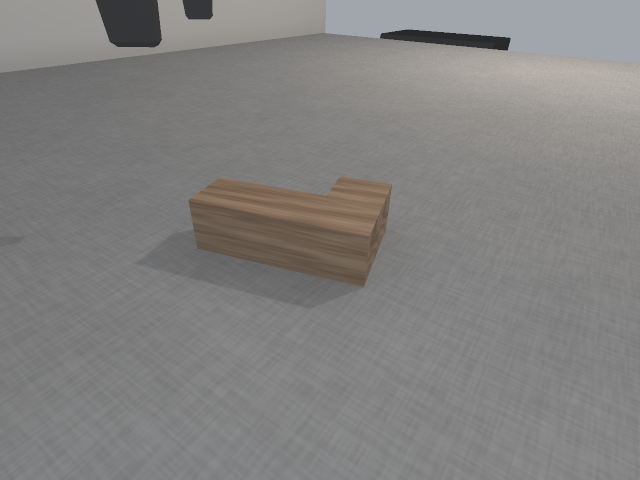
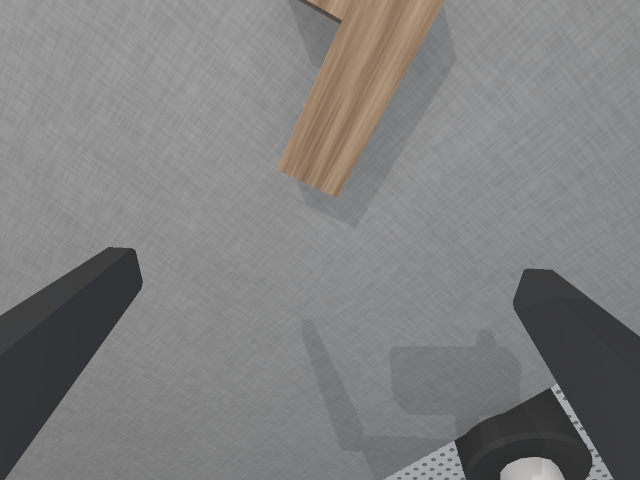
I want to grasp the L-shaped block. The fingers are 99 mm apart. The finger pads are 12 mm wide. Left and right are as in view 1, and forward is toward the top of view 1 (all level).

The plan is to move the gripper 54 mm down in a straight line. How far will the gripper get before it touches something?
All the way
